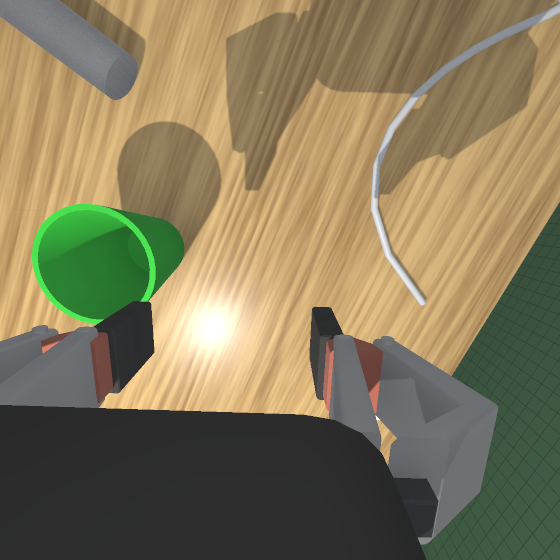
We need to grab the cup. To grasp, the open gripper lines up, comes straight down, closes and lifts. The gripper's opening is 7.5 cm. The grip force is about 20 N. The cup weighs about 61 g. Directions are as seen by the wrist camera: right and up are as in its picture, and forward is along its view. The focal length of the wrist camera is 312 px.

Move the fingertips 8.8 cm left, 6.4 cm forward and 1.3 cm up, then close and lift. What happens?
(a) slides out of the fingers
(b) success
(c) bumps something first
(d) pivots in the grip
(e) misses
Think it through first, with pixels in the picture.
Open fingertips: [62, 295] and [172, 298]
Their height above the table: 6.9 cm
Way in: clear.
The fingers overlap it by 2.2 cm from their tips.
Width at the pads: 6.7 cm
Once gripped, the pads press on it about 20° from head-on.
Weight: about 61 g
Center of mass: [132, 254], 2.7 cm horizontally from the middle of where it's gripped
The pads can hold that.
Answer: b
